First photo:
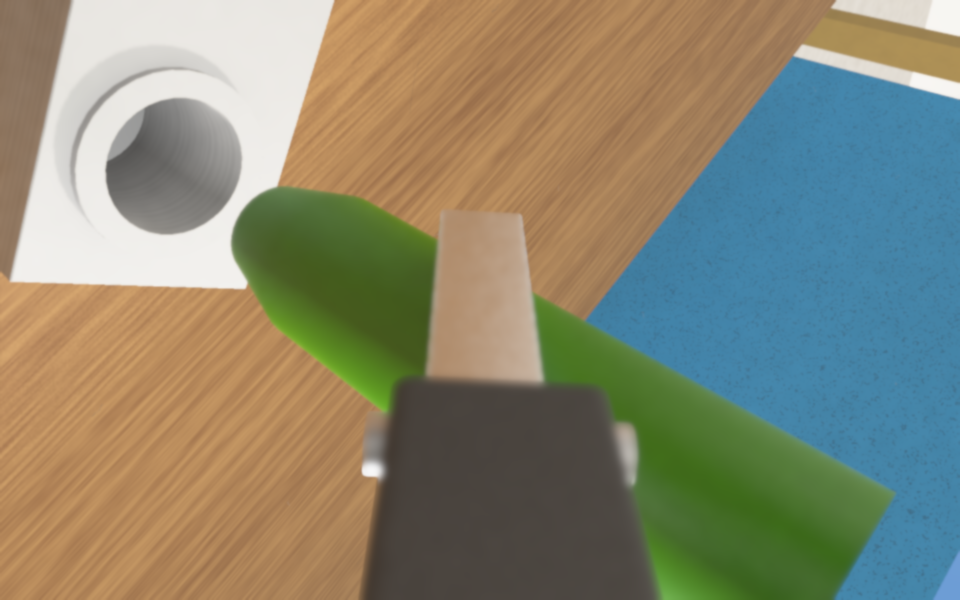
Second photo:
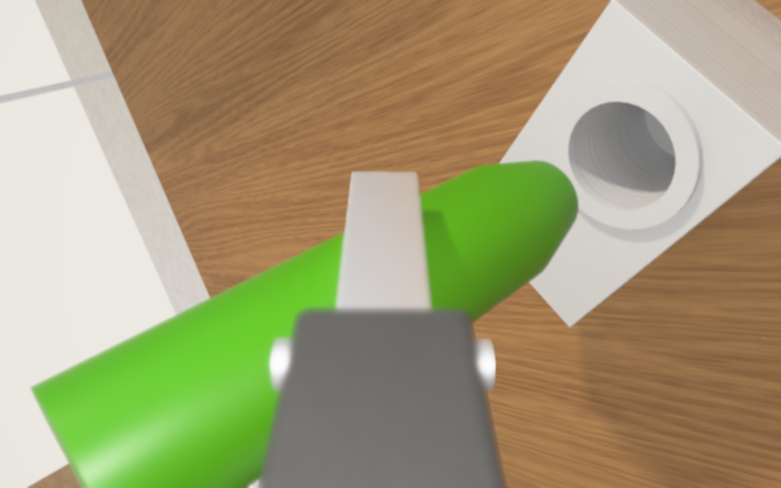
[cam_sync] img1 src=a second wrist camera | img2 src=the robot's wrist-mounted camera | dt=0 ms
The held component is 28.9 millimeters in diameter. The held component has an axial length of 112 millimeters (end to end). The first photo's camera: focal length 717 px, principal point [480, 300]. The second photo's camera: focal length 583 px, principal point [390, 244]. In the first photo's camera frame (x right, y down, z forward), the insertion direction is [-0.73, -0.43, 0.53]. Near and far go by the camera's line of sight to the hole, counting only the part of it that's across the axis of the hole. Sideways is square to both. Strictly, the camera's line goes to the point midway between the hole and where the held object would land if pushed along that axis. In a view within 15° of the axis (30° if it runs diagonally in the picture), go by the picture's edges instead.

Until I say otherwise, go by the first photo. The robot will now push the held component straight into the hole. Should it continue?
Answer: Yes. It's lined up and straight, so guide it straight in.
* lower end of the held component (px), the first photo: [275, 233]
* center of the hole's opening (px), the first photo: [178, 168]
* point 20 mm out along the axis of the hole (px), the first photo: [227, 200]
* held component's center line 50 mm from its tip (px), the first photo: [454, 350]
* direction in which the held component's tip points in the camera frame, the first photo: [-0.73, -0.43, 0.53]
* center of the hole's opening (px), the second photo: [618, 157]
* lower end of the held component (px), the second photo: [542, 198]
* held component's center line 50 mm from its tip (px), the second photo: [398, 286]
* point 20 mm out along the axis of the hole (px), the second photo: [579, 180]
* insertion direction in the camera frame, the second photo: [0.73, -0.39, 0.57]
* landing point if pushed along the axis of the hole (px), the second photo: [617, 154]
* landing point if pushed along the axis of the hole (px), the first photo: [181, 171]
